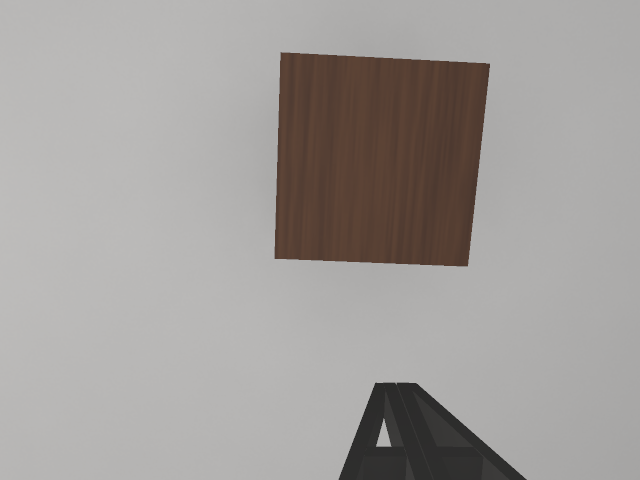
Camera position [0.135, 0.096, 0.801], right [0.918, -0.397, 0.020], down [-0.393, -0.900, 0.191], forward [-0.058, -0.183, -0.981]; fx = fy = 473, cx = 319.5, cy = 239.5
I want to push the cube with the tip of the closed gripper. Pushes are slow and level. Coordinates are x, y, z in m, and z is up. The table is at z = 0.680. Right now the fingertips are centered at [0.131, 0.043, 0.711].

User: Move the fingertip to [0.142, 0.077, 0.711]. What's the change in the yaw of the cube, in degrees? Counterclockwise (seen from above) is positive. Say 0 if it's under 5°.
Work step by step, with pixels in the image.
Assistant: The push goes from [395, 396] to [381, 225].
In the image, it goes mostly up.
The center of mass is at [366, 161]. Projected to the push's height, it's at [374, 163].
The push's line passes through the center of mass.
Pushing up, through the center of mass, slides it with almost no turn.
Answer: 0

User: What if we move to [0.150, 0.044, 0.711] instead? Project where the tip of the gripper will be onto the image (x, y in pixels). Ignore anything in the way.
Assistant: [481, 356]
